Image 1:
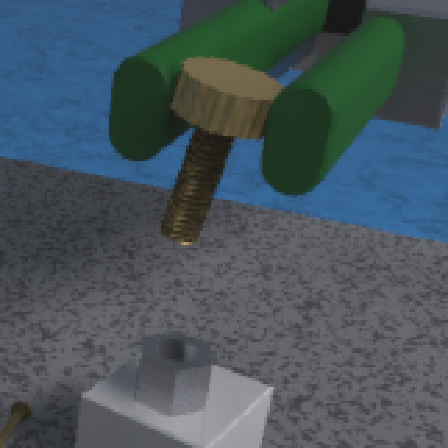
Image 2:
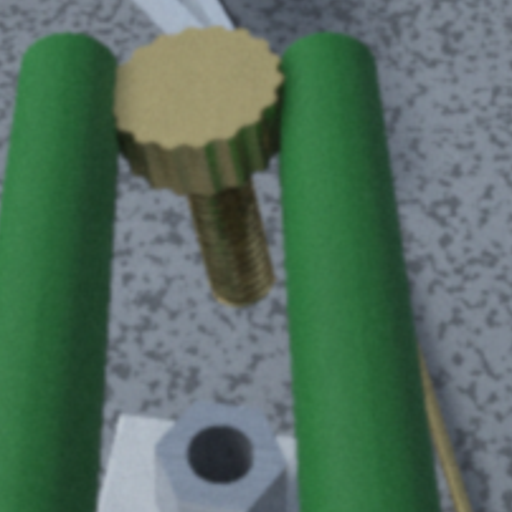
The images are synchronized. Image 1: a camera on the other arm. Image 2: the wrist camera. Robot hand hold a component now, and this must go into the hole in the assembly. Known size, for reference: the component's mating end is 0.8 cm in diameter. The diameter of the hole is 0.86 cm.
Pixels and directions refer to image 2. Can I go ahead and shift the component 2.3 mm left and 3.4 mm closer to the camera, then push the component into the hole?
No. Tilt the component's rear end 10° right, pivoting on its tip. Then make that move, and guide it straight in.
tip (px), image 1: (178,235)
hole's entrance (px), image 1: (177,350)
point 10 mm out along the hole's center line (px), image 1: (183,308)
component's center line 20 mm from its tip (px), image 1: (212,139)
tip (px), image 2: (242,282)
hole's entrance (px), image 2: (220,454)
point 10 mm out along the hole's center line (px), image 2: (221,401)
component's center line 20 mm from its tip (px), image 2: (212,160)
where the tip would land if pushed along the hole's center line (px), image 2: (239,431)
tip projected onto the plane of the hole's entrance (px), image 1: (160,353)

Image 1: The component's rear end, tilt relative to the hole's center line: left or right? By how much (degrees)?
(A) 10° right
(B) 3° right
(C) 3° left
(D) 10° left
A

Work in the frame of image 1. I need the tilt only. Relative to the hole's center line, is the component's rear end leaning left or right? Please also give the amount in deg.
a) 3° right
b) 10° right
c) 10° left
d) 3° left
b

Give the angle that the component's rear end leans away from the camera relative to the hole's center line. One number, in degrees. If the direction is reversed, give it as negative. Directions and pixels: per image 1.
-2
